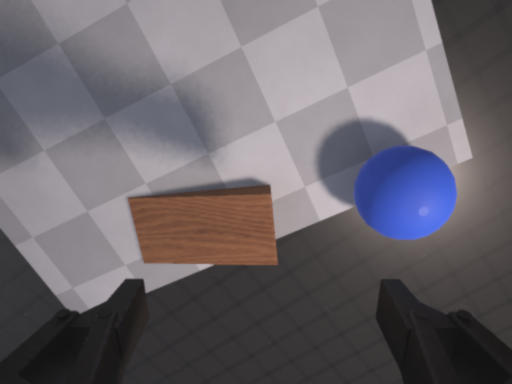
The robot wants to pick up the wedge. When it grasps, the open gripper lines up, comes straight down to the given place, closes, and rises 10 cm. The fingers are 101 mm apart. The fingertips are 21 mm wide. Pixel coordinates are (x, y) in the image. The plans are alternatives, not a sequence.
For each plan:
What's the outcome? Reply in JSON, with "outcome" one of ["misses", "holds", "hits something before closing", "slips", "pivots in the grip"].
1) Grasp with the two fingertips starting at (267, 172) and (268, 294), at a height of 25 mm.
{"outcome": "misses"}
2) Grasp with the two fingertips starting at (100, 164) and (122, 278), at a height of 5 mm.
{"outcome": "misses"}
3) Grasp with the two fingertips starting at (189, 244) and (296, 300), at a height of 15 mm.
{"outcome": "slips"}
